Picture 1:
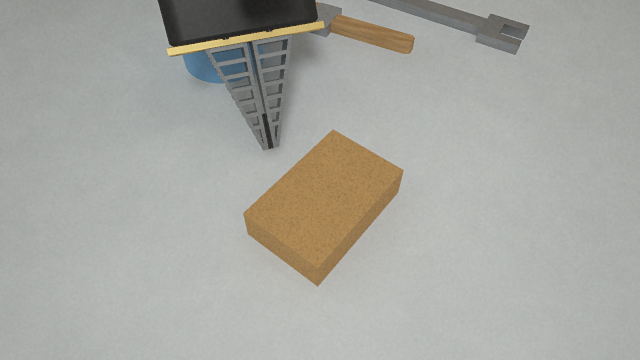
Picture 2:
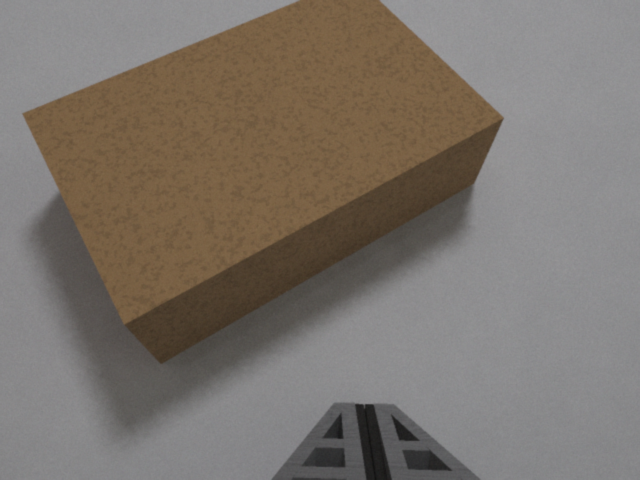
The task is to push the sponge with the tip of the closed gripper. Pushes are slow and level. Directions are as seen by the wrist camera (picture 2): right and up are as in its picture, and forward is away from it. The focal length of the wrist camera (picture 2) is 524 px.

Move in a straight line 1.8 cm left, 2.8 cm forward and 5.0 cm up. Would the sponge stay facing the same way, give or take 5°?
Yes.

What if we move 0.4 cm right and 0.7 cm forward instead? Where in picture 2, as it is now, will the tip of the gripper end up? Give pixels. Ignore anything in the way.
(378, 416)

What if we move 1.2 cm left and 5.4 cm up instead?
(308, 190)
